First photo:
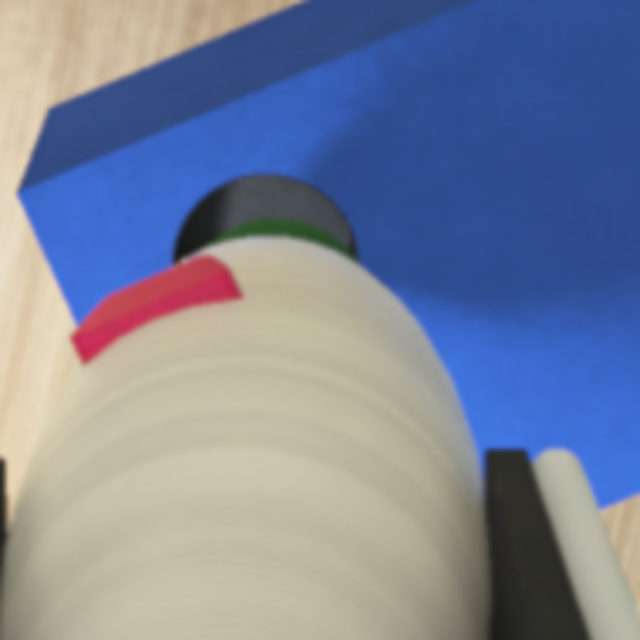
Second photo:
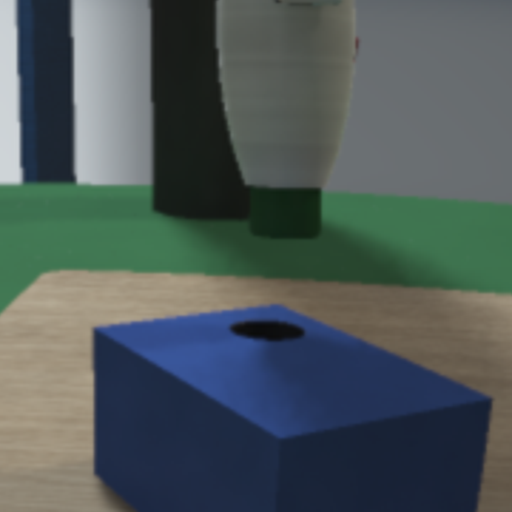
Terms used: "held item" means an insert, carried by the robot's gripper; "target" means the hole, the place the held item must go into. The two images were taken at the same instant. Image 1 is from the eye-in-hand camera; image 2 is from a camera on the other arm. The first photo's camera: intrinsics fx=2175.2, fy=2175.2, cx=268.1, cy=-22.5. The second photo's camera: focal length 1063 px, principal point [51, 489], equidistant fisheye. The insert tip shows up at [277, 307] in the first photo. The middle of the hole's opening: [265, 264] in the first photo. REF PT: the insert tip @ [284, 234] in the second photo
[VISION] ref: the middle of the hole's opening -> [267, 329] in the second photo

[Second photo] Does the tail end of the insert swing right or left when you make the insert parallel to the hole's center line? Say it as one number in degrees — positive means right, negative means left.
+1

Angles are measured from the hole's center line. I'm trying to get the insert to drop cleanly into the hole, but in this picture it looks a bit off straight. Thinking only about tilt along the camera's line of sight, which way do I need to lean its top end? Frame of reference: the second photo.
Toward the camera

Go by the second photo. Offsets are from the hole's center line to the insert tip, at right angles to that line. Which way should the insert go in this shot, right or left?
It should go left.

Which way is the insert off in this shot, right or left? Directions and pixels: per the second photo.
It's off to the right.

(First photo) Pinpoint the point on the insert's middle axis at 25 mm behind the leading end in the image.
[264, 425]

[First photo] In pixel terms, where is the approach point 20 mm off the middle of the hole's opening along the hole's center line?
[269, 339]

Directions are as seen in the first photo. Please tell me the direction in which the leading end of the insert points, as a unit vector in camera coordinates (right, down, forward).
[0.04, -0.16, 0.99]

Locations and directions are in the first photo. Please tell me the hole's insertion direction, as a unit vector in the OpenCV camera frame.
[-0.02, -0.16, 0.99]

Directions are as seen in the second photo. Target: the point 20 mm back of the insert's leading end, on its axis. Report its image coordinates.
[286, 137]

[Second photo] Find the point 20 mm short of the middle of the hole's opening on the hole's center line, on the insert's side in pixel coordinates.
[271, 236]

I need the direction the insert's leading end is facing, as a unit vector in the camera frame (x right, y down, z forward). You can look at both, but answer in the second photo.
[0.02, 0.93, 0.36]

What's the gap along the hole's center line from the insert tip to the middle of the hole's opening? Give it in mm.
20 mm

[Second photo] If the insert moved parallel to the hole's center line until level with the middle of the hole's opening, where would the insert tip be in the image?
[281, 330]

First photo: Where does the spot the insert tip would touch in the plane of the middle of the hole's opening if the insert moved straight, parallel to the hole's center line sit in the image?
[272, 234]
